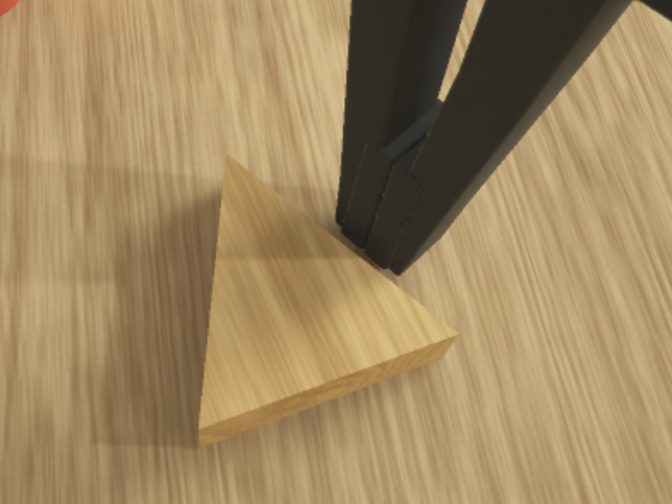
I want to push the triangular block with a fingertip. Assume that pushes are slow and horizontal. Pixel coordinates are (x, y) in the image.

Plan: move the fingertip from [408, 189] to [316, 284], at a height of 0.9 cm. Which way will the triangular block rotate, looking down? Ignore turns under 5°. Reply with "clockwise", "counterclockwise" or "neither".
neither
